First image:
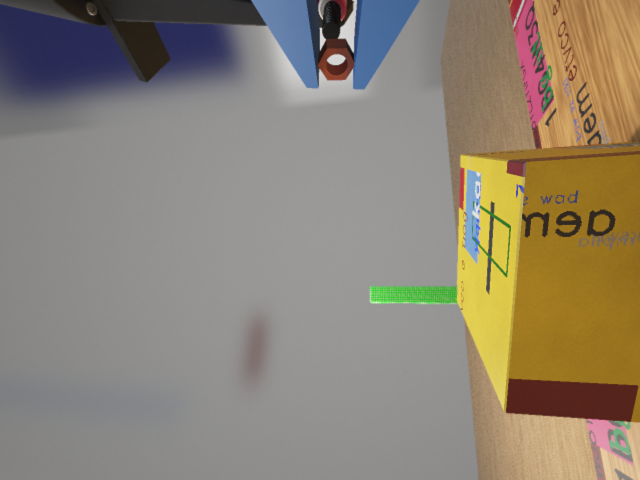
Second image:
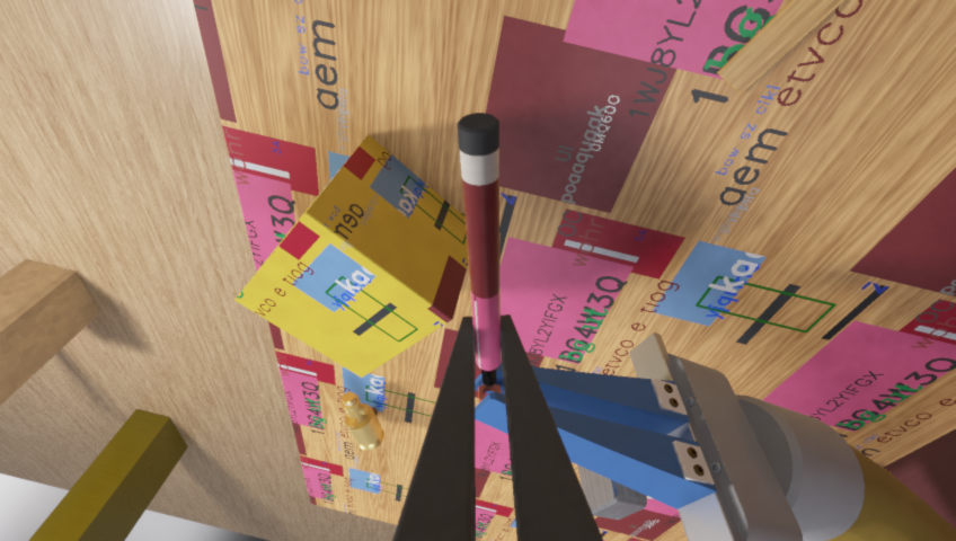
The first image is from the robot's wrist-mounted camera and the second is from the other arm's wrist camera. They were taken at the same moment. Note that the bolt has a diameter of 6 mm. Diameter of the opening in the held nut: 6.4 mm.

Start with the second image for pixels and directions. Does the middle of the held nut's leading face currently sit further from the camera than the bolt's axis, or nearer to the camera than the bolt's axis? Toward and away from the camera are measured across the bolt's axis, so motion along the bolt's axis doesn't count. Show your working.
The second image: leading end at [489, 392], bolt at [489, 380]
The first image: leading end at [335, 54], bolt at [331, 32]
Let g be the gap along the axis, d the offset away from the second image's camera, and s the offset to the right in the second image
s ≈ -0.1 mm
In the second image it looks 4.9 mm out along the axis: 0.54 g - 0.84 d = 4.9
In the first image it looks 1.9 mm across the axis (right is positive): 1.0 d - 0.07 s = 1.9
Solving: g = 12.0 mm, d = 1.9 mm
So: further
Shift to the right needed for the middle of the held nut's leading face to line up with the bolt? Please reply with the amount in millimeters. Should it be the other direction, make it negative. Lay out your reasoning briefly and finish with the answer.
Leading end at [489, 392], bolt at [489, 380]
Gap along the axis ≈ 12.0 mm
Pushed straight on, it lands at [489, 376]
Its miss has a component of 0.2 px to the left
Scale that way ≈ 2.46 px/mm
Offset = 0.2 / 2.46 = 0.1 mm
So: 0.1
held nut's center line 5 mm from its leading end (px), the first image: [336, 64]
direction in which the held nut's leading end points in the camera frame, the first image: [-0.05, -0.87, 0.49]
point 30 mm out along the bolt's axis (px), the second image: [490, 417]
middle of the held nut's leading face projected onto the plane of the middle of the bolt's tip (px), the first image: [336, 32]
